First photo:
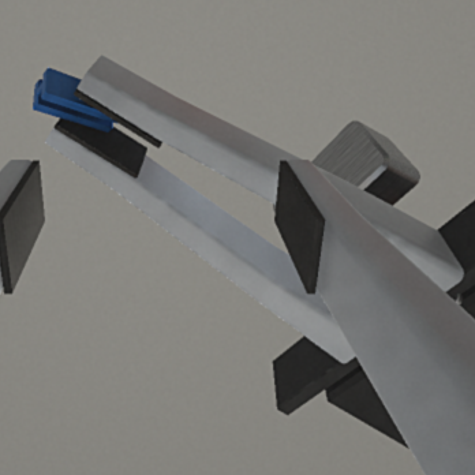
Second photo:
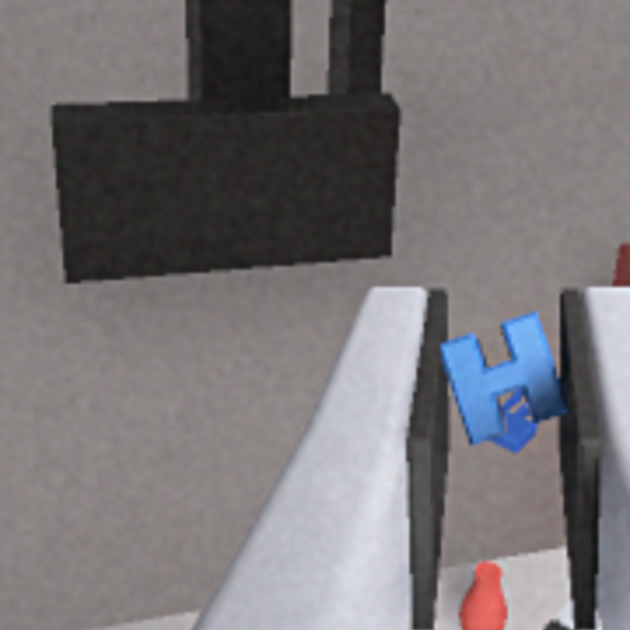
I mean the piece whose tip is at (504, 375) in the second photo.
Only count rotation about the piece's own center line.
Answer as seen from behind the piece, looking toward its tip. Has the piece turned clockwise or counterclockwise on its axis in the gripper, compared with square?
counterclockwise
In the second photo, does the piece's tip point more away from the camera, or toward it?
away
